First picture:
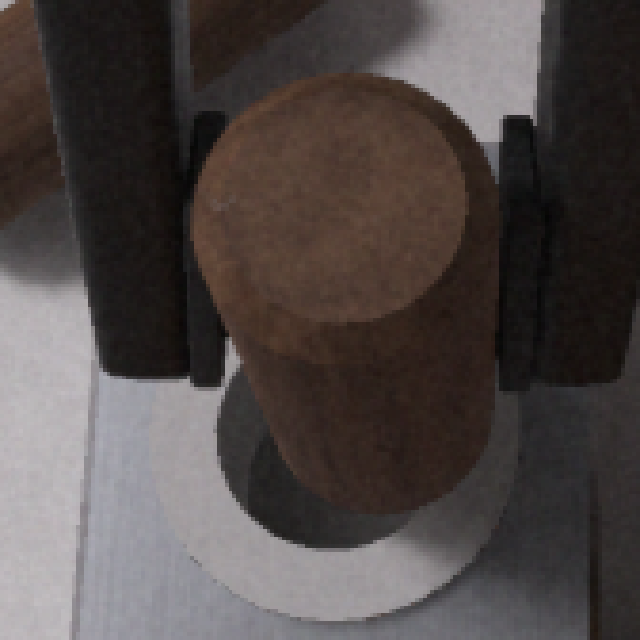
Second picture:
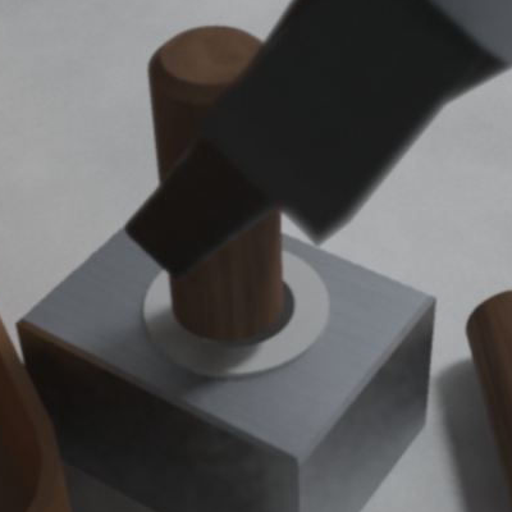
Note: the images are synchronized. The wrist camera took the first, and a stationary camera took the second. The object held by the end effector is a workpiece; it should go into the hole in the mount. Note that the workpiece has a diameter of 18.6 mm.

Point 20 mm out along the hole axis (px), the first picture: [315, 371]
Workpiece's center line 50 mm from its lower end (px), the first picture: [344, 208]
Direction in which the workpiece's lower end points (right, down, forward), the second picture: [0.02, 0.74, 0.68]
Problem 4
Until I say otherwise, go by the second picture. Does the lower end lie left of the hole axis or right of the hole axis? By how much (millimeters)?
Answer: Left, 1 mm
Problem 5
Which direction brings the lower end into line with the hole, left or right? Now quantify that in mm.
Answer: Right, 1 mm
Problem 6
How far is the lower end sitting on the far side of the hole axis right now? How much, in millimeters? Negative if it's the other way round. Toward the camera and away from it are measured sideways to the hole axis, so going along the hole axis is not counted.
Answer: -4
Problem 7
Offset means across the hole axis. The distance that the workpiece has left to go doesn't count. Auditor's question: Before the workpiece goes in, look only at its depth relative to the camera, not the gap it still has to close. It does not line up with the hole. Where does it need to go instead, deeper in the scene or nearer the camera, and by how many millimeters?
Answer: Deeper in the scene, 4 mm
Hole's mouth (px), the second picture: [236, 304]
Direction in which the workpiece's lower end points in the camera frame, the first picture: [0.07, 0.32, 0.95]
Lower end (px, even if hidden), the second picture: [227, 309]
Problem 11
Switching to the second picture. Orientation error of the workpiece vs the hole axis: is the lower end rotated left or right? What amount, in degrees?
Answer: 0°
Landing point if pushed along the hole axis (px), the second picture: [228, 322]
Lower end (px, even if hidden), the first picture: [382, 408]
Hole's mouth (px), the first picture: [333, 431]
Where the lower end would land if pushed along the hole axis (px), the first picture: [384, 416]
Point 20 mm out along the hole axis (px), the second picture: [231, 215]
